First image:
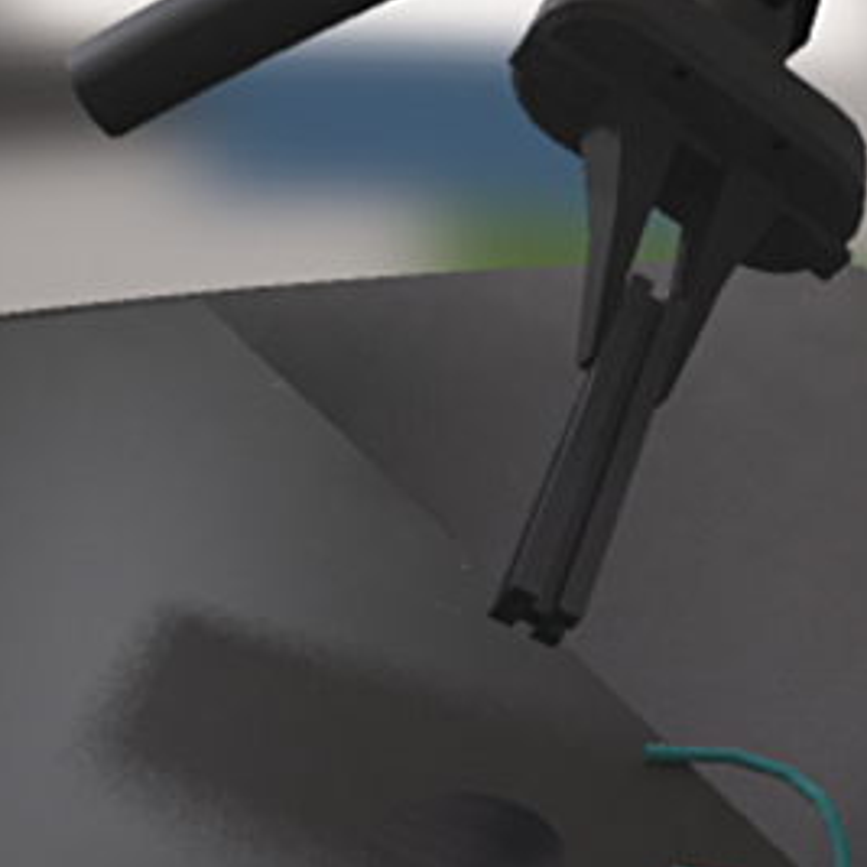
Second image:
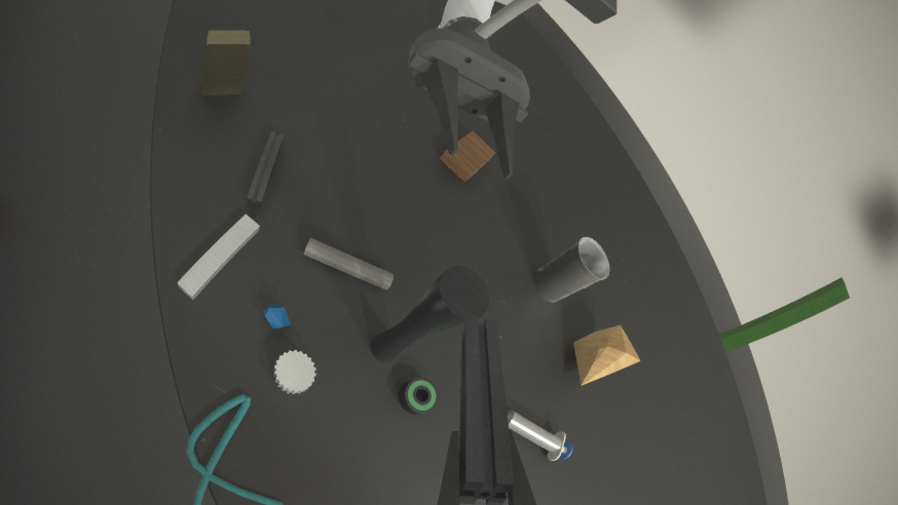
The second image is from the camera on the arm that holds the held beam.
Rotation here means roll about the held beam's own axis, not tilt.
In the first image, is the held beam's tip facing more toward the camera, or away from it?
Toward
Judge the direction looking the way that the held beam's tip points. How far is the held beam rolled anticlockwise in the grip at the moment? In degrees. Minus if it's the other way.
-8.5
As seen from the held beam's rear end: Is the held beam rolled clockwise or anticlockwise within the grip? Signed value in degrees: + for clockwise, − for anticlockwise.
+8.5
